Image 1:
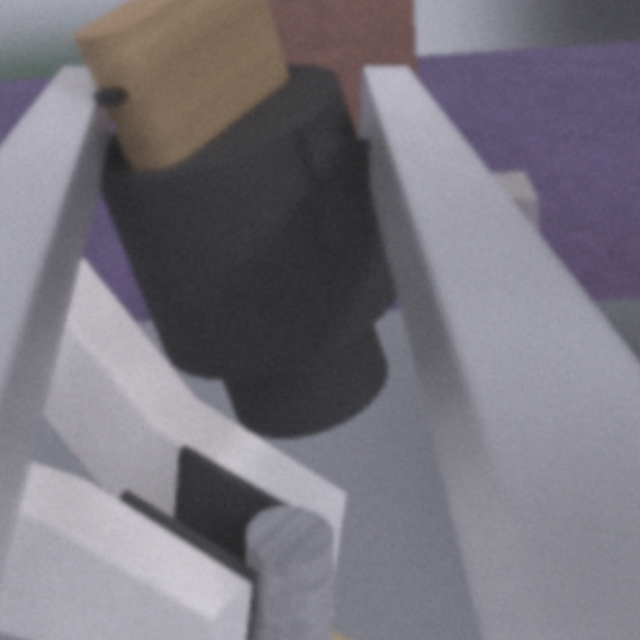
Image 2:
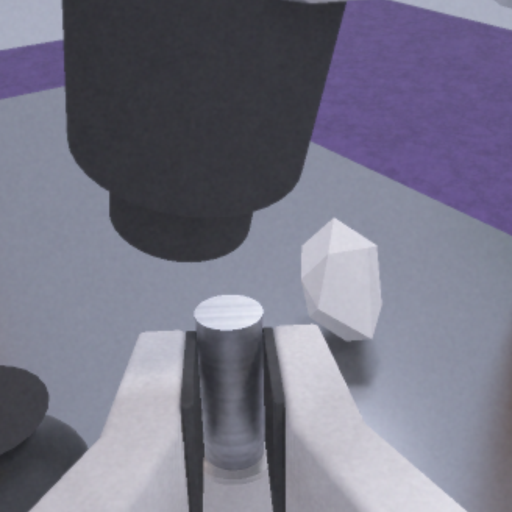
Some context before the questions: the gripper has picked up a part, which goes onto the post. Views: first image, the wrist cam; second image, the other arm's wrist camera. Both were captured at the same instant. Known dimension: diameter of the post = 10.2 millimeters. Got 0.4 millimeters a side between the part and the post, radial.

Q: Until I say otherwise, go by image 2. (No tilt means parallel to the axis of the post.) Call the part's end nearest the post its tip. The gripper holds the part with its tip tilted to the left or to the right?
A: The tip is tilted to the left.
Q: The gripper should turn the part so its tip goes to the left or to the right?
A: So the tip goes to the right.
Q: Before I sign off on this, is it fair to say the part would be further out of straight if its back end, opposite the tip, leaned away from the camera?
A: No
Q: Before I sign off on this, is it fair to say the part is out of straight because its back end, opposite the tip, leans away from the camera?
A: No
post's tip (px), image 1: [290, 534]
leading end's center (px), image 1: [311, 389]
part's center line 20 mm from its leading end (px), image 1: [257, 239]
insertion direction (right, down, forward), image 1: [0.00, 0.95, 0.32]
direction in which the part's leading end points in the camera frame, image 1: [0.32, 0.91, 0.28]
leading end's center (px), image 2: [180, 216]
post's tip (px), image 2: [228, 311]
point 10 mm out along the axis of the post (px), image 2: [225, 250]
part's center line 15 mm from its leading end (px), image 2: [192, 116]
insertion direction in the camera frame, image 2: [0.00, 0.85, 0.53]
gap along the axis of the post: 15.9 mm
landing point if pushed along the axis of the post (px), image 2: [189, 318]
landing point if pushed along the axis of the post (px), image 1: [309, 504]
